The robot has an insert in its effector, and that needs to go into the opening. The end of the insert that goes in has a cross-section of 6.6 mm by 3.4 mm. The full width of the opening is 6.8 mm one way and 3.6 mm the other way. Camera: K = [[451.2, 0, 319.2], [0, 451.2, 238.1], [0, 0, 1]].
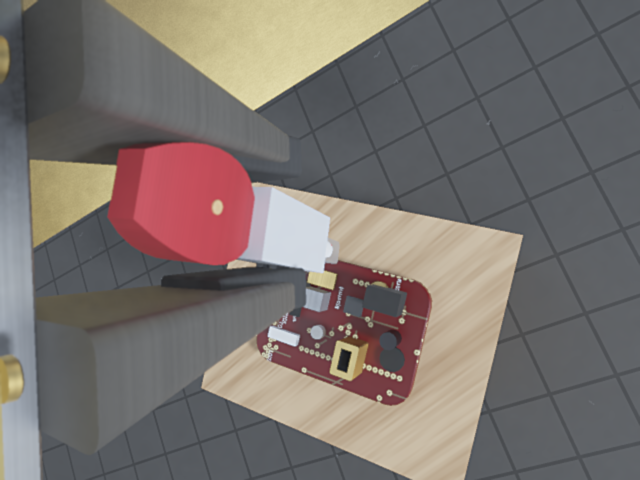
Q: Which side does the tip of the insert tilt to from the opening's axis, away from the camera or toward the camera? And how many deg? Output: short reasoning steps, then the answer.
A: Tip at (335, 253)
50 mm back along its center line: (251, 225)
If it were straight, that would be at (248, 248)
The difference has a component of 7.3 px toward the camera
At about 4.3 px/mm, that's 7.3 / 4.3 = 1.7 mm
Its back end leans asin(1.7 / 50) = 2° that way, so its tip points away from the camera
=> away, 2°
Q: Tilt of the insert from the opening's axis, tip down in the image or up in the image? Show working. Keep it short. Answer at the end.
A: Tip at (335, 253)
50 mm back along its center line: (251, 225)
If it were straight, that would be at (248, 248)
The difference has a component of 21.4 px up in the image
At about 4.79 px/mm, that's 21.4 / 4.79 = 4.5 mm
Its back end leans asin(4.5 / 50) = 5° that way, so its tip points down in the image
=> down
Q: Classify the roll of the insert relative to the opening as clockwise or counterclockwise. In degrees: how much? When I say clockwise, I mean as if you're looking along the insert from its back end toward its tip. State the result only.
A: counterclockwise, 8°
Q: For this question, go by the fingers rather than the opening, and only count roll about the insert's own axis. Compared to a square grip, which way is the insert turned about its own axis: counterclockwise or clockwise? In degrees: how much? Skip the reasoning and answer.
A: clockwise, 6°
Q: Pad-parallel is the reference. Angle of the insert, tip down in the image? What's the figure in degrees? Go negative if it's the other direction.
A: 10
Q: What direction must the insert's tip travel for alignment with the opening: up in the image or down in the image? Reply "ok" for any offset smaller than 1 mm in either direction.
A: down
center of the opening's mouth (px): (344, 360)
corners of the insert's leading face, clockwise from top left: (333, 246), (339, 247), (337, 260), (331, 259)
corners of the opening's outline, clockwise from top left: (341, 347), (352, 351), (347, 373), (336, 369)
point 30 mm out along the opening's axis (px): (301, 385)
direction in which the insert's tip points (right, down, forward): [0.38, 0.15, 0.91]
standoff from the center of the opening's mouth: 0.3 mm
